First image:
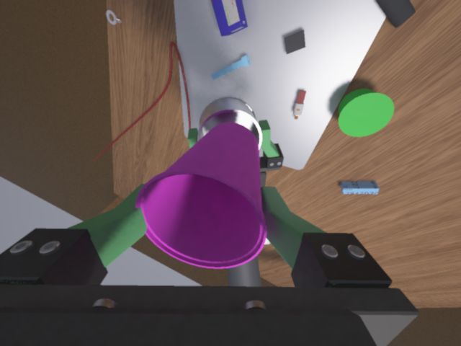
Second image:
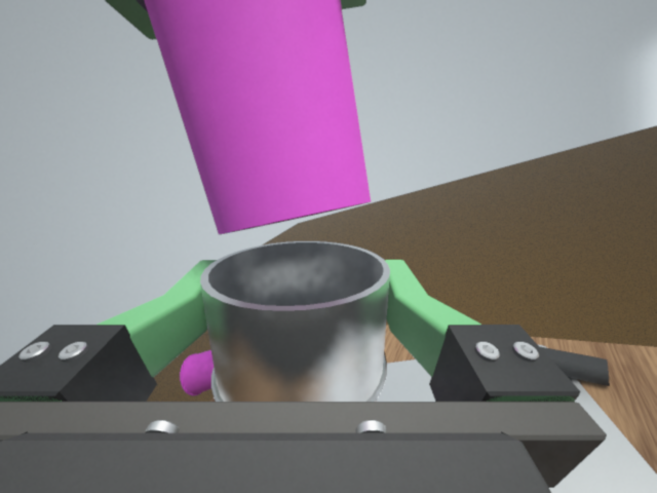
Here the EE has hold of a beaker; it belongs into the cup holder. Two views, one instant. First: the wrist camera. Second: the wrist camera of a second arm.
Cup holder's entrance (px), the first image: [229, 142]
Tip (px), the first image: [230, 150]
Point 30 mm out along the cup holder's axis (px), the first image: [232, 159]
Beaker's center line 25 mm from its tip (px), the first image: [225, 163]
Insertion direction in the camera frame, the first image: [-0.06, -0.61, 0.79]
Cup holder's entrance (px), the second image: [299, 263]
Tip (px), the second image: [297, 218]
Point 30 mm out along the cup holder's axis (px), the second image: [296, 172]
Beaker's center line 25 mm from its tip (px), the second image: [279, 139]
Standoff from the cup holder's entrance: 15.8 mm
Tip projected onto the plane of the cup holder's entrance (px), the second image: [298, 263]
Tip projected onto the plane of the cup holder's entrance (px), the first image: [229, 141]
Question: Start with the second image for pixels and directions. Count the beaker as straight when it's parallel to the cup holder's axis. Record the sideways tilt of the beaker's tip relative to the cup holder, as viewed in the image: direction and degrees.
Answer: Right, 11.0°
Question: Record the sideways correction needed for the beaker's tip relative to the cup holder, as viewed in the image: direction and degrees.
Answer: Left, 11.0°
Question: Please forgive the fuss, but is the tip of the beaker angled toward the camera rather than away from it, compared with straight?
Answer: Yes
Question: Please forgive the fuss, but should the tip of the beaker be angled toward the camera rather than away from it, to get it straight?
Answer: No
